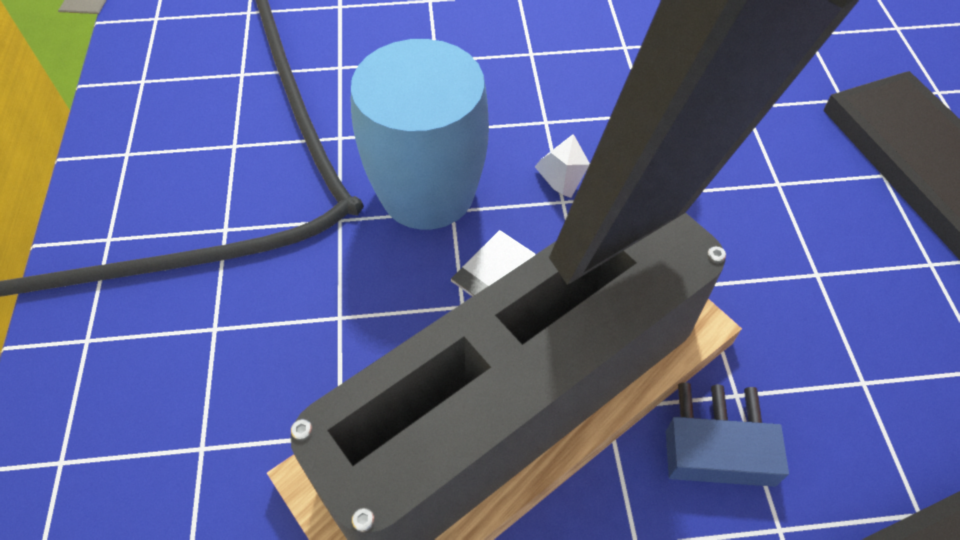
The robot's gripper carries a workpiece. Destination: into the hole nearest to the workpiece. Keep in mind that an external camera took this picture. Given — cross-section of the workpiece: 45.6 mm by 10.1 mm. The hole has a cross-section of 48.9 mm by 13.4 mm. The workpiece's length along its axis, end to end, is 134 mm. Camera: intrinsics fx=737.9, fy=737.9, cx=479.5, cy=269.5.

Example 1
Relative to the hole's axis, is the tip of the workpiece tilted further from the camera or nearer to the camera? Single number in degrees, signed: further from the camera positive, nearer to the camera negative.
13.7
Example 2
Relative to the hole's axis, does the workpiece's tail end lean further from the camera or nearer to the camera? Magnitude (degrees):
nearer, 13.7 degrees
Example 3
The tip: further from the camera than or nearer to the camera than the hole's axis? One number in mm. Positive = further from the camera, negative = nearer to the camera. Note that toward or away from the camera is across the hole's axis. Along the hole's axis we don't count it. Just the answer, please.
14
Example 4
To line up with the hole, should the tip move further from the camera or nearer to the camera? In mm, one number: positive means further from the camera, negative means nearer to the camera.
-14
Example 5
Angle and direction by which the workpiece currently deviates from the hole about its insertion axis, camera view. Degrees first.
5.3° clockwise
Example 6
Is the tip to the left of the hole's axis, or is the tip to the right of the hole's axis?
right
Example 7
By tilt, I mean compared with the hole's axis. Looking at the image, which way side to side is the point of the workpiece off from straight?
Left
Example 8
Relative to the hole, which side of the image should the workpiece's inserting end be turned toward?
Right
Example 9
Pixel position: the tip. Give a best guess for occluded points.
[617, 236]
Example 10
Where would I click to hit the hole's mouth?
[567, 288]
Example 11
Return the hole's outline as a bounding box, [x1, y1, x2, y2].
[494, 236, 637, 345]
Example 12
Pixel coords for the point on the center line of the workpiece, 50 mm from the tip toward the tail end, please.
[664, 163]
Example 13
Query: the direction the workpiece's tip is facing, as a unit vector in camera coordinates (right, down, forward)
[-0.06, 0.32, 0.95]
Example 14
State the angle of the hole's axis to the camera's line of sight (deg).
32.8 degrees
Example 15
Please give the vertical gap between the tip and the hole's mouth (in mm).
13 mm
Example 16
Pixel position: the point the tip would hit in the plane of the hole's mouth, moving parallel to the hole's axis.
[610, 260]
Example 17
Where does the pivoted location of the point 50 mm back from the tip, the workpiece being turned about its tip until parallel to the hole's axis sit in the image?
[647, 120]
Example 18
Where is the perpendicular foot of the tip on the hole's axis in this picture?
[571, 265]
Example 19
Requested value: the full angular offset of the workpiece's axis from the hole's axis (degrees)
15.4 degrees
